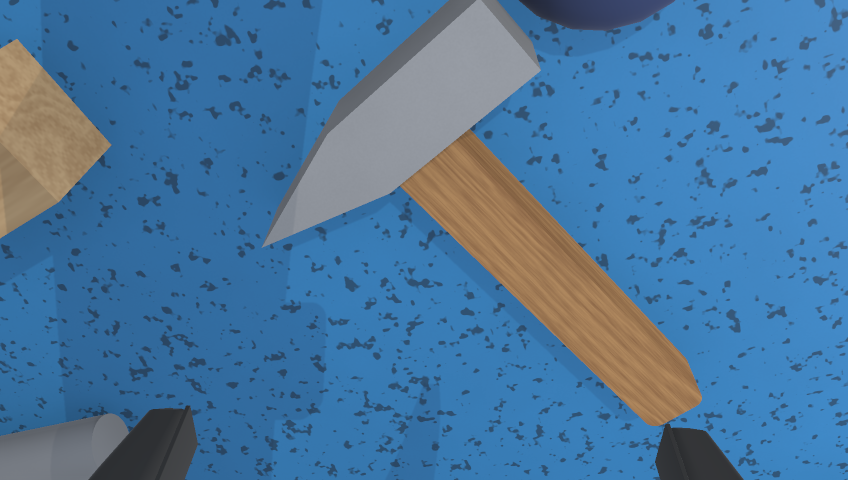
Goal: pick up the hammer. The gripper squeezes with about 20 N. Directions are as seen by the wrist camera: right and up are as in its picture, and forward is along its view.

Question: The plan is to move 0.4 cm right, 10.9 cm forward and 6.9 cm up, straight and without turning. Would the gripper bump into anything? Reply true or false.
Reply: false

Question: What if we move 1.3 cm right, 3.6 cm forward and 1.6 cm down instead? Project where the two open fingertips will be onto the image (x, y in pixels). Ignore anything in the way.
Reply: (313, 459) and (665, 473)

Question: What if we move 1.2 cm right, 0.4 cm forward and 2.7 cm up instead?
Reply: (279, 252) and (728, 268)
